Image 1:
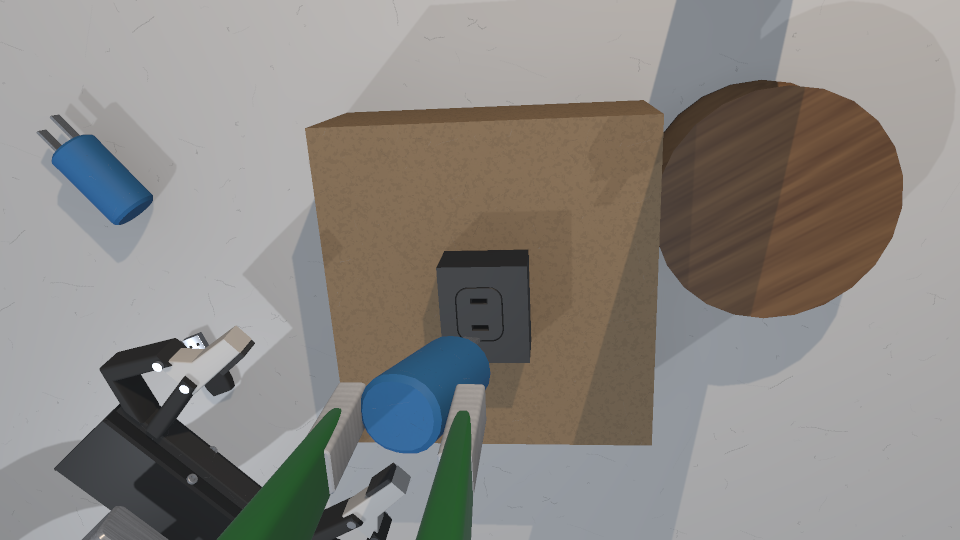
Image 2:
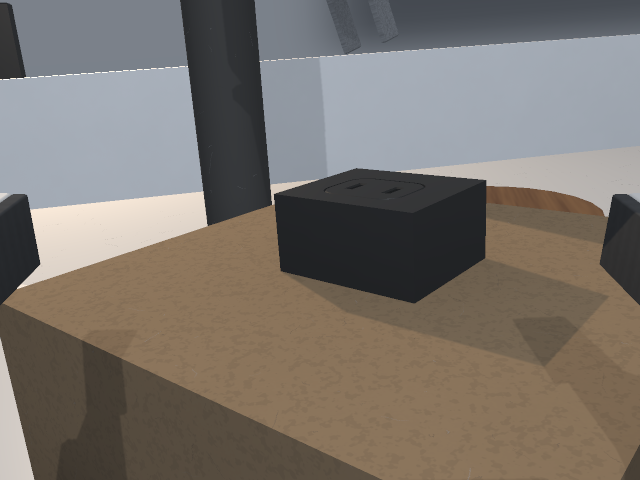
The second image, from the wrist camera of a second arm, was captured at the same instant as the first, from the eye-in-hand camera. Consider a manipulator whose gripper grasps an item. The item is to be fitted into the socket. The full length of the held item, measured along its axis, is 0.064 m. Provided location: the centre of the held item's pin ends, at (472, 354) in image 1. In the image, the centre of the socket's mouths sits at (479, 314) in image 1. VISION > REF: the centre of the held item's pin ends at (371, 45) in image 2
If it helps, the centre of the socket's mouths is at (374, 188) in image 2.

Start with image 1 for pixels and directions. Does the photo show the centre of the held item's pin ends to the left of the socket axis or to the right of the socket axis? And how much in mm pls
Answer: right, 1.3 mm
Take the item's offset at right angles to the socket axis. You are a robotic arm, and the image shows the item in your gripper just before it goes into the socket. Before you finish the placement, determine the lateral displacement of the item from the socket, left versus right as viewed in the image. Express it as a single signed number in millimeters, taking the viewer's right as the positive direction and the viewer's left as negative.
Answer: +1.3 mm
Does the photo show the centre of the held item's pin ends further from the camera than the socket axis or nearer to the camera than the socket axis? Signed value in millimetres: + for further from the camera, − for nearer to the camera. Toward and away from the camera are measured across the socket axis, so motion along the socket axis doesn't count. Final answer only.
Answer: -0.4
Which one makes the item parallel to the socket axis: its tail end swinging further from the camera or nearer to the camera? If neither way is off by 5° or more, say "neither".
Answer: further
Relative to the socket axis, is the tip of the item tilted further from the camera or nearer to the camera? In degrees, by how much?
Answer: further, 6°
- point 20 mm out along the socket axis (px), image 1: (474, 334)
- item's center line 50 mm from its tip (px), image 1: (417, 399)
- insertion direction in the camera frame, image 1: [0.09, -0.33, 0.94]
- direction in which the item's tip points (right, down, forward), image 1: [0.32, -0.15, 0.93]
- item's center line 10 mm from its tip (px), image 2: (359, 7)
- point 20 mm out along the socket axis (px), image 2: (371, 116)
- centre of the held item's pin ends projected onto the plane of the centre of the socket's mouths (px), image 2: (376, 187)
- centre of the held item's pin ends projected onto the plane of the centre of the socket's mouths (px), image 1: (482, 314)
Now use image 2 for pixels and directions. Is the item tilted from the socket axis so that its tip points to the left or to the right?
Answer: right
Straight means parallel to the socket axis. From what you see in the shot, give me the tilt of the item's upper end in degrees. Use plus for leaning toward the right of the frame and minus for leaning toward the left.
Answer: -16°
